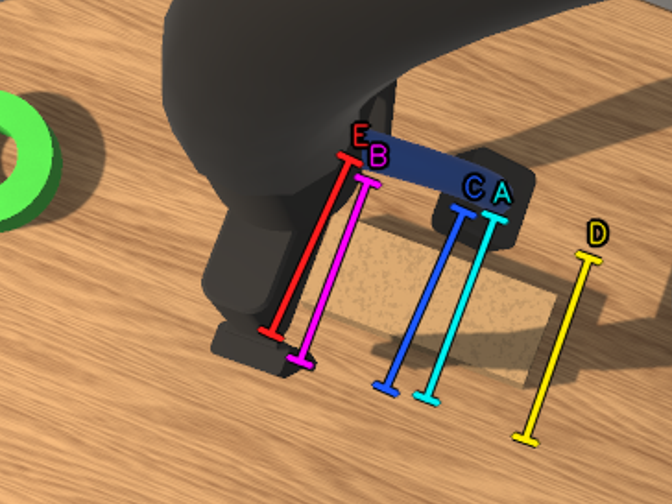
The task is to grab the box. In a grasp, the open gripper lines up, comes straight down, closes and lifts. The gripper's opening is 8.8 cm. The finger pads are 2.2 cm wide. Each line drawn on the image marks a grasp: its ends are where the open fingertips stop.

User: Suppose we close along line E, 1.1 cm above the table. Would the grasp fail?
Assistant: No
